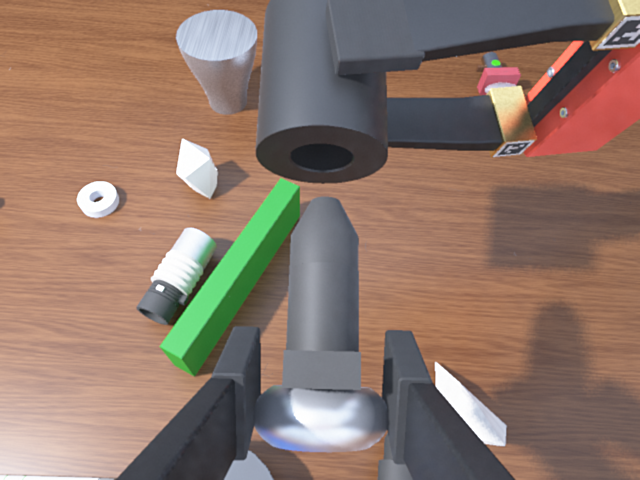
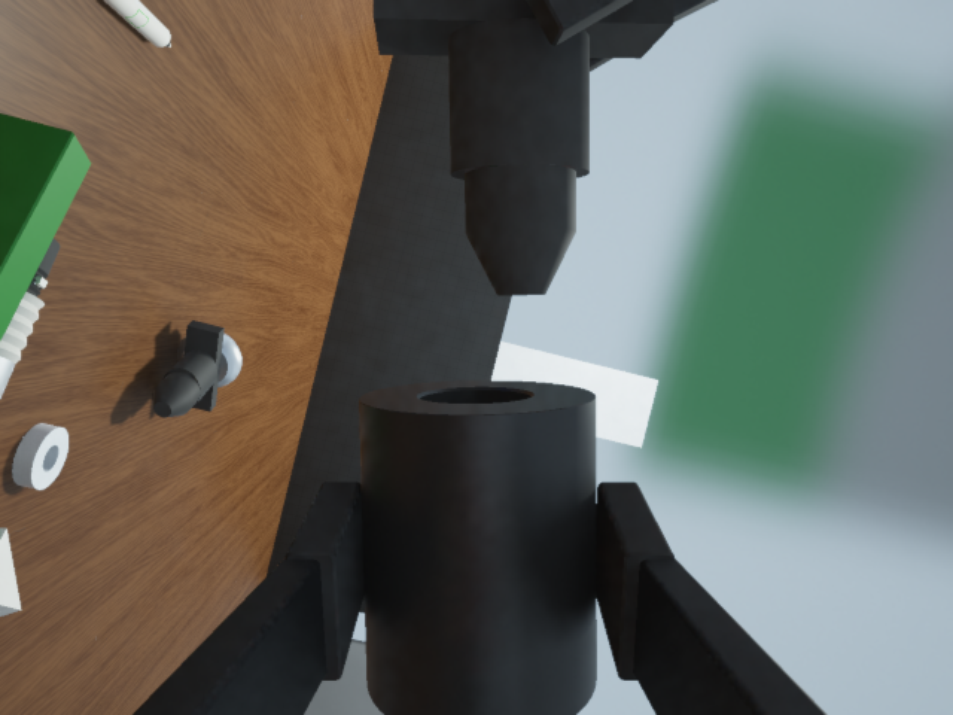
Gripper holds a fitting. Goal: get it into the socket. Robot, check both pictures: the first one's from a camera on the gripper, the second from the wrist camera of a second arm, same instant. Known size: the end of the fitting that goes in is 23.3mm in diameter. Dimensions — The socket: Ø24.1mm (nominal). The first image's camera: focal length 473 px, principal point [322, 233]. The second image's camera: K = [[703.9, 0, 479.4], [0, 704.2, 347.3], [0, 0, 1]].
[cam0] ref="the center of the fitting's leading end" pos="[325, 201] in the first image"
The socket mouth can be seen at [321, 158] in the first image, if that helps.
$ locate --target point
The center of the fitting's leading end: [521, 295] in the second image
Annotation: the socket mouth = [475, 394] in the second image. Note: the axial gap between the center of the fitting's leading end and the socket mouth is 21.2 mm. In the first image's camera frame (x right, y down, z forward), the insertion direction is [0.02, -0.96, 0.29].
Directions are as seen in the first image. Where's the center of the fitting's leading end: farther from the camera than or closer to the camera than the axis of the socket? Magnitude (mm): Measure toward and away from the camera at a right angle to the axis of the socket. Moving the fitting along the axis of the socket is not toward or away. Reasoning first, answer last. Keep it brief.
The first image: leading end at [325, 201], socket at [321, 158]
The second image: leading end at [521, 295], socket at [475, 394]
Let g be the gap along the axis, d the offset away from the first image's camera, and s the offset to the right in the first image
s ≈ 1.9 mm
In the first image it looks 14.8 mm out along the axis: 0.9 g + 0.43 d = 14.8
In the second image it looks 10.0 mm across the axis (right is positive): -1.0 d + 0.07 s = 10.0
Solving: g = 21.2 mm, d = -9.9 mm
=> 9.9 mm closer
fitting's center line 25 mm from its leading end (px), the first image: [324, 271]
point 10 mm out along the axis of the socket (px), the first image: [320, 183]
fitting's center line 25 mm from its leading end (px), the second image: [520, 175]
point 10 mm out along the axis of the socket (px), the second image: [474, 348]
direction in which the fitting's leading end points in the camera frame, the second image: [0.01, 1.00, 0.08]
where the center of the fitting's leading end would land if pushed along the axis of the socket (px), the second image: [522, 394]
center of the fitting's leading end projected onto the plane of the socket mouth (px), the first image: [326, 147]
